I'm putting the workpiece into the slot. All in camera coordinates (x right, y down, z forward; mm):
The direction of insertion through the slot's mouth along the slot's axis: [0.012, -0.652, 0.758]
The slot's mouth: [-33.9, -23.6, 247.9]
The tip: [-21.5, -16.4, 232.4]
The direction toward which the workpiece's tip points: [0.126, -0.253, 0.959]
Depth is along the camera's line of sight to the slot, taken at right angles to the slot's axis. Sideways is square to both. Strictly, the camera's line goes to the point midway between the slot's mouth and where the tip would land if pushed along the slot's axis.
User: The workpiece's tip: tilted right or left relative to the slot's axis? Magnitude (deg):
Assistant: 12 degrees right
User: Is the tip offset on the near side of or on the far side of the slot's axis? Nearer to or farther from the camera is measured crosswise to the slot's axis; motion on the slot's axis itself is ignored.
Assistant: near side
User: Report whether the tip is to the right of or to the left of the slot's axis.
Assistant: right
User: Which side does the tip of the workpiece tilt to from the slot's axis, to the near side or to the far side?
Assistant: far side
